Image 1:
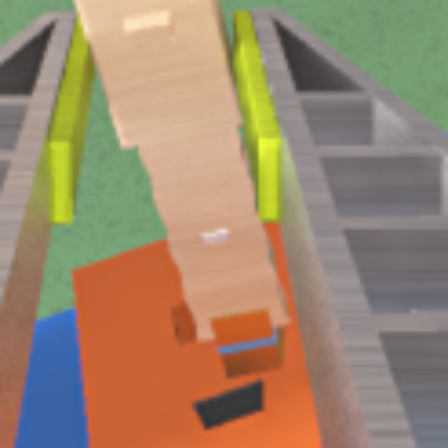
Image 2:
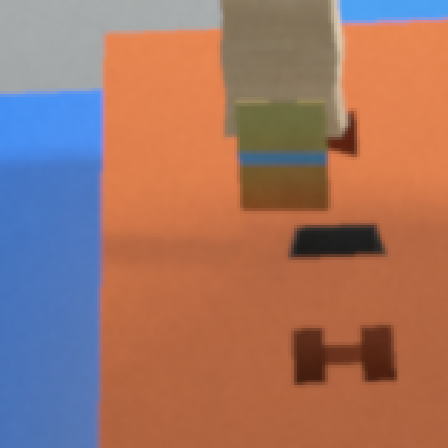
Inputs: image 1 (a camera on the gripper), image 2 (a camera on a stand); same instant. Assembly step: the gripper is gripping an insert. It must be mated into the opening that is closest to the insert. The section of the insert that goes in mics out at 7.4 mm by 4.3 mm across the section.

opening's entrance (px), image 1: (231, 405)
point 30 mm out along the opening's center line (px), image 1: (153, 160)
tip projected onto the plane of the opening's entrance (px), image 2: (290, 247)
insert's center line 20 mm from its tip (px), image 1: (215, 225)
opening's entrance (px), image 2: (336, 240)
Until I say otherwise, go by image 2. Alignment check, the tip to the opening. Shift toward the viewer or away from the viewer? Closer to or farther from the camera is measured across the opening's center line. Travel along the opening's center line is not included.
away
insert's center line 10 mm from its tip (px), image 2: (283, 86)
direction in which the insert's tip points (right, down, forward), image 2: [0.06, 0.93, 0.37]
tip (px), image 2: (289, 204)
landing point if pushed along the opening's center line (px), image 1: (263, 389)
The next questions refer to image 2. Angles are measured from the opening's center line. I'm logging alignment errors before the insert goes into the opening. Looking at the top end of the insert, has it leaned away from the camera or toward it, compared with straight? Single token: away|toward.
away
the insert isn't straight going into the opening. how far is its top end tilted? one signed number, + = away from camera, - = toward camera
+15°
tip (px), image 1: (253, 357)
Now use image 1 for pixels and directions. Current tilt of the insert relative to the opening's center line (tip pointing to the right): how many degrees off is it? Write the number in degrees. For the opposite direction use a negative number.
-1
